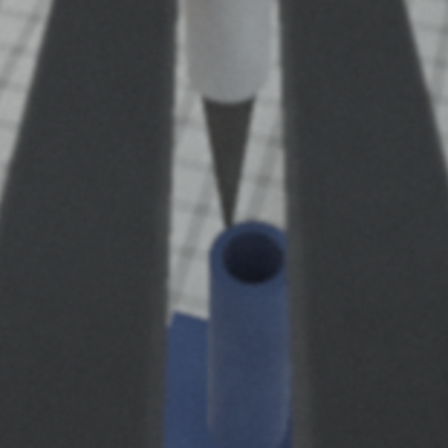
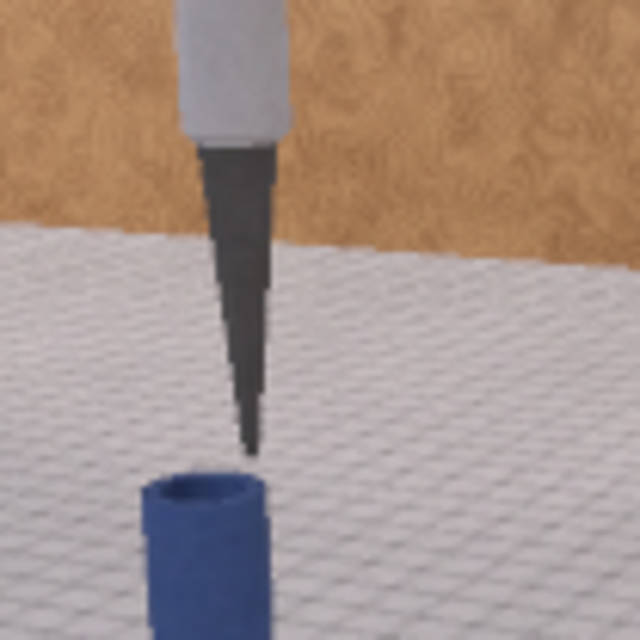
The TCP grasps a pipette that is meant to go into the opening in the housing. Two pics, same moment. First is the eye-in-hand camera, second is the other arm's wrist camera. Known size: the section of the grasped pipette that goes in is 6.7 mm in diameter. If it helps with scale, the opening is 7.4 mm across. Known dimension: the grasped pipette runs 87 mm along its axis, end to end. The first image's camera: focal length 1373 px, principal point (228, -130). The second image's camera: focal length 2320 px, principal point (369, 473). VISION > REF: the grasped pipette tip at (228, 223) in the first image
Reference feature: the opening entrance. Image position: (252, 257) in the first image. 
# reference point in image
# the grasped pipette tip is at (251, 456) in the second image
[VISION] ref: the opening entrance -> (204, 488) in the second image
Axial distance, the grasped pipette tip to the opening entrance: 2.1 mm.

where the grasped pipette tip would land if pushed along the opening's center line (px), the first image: (228, 233)
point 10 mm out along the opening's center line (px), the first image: (254, 207)
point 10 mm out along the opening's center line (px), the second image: (197, 372)
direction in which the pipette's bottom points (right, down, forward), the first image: [0.00, 0.76, 0.65]
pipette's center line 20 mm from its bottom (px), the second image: (240, 221)
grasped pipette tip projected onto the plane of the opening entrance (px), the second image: (252, 480)

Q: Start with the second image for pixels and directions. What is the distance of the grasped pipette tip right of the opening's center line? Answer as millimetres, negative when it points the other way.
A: 4
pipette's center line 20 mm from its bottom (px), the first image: (228, 115)

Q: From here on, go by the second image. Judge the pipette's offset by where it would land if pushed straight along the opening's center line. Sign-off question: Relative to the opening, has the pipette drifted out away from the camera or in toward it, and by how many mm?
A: Out away from the camera, 2 mm

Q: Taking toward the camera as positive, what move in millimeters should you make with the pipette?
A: 2 mm
